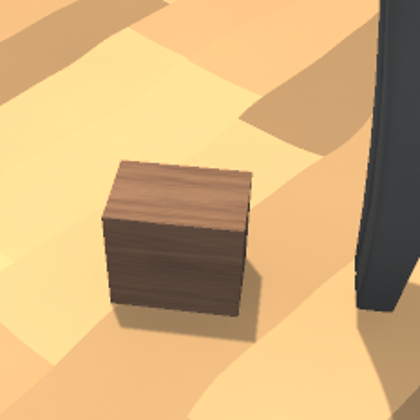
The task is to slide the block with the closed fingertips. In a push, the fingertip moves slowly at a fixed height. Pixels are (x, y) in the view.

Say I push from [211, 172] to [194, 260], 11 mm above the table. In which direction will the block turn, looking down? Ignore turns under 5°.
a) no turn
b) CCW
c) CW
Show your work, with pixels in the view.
In the view, it goes mostly down.
The center of mass is at [179, 238]. Projected to the push's height, it's at [180, 250].
The push's line passes right of the center of mass.
Pushing down, right of the center of mass, turns it clockwise.
Answer: c
